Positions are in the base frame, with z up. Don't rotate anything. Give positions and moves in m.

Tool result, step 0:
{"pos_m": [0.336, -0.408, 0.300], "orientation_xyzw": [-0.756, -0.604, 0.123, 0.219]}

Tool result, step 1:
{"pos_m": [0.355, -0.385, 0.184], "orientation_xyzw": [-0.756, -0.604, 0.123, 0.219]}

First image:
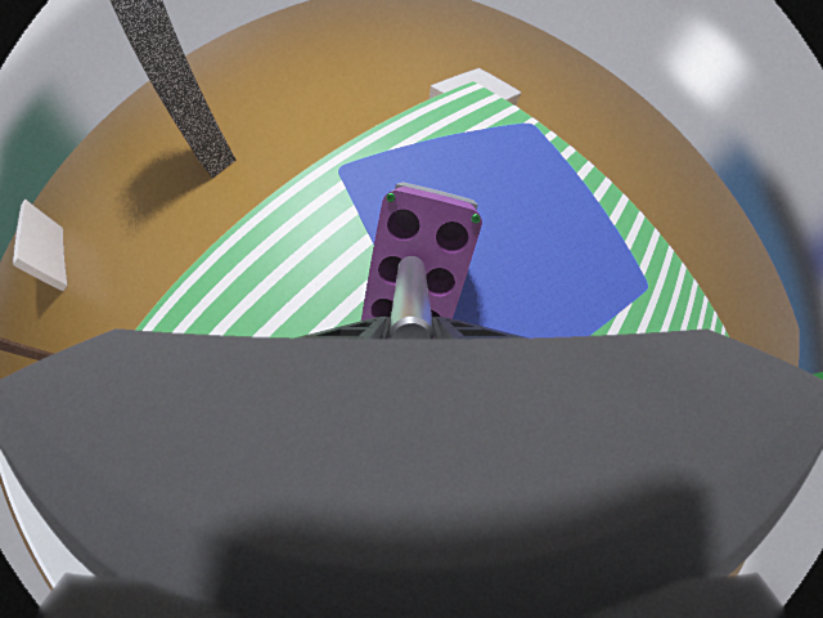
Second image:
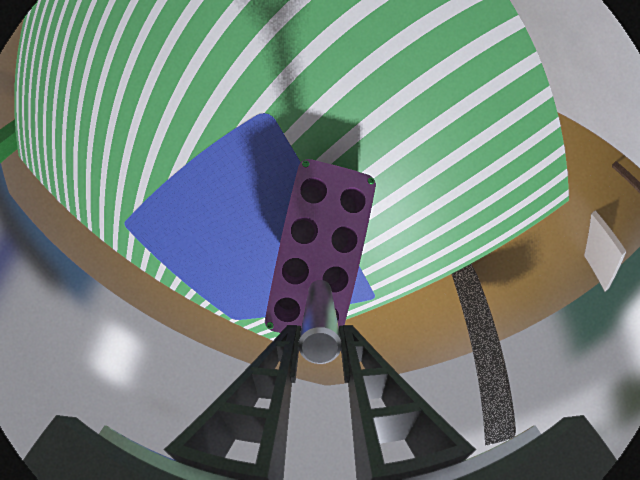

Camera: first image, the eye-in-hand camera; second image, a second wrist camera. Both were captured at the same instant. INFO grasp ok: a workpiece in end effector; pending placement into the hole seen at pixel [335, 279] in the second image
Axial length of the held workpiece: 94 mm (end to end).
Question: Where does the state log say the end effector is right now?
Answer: [0.355, -0.385, 0.184]

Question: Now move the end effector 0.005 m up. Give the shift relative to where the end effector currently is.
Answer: [0.000, 0.000, 0.005]

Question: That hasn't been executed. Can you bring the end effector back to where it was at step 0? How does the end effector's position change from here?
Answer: [-0.019, -0.023, 0.116]
